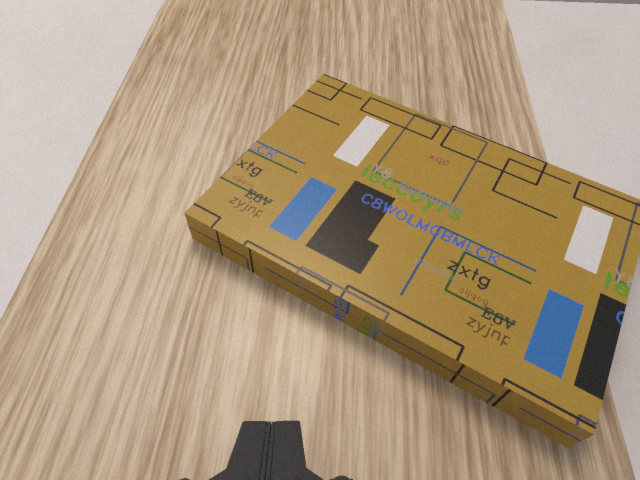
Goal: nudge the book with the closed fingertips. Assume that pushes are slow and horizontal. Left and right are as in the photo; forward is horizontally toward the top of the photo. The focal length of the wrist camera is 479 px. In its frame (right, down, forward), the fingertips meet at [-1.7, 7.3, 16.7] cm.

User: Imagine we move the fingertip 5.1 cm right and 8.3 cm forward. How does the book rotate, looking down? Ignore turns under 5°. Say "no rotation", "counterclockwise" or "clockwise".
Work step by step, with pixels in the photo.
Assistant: The push goes from [271, 450] to [395, 255].
In the photo, it goes mostly up.
The center of mass is at [420, 221]. Projected to the push's height, it's at [422, 214].
The push's line passes through the center of mass.
Pushing up, through the center of mass, slides it with almost no turn.
Answer: no rotation
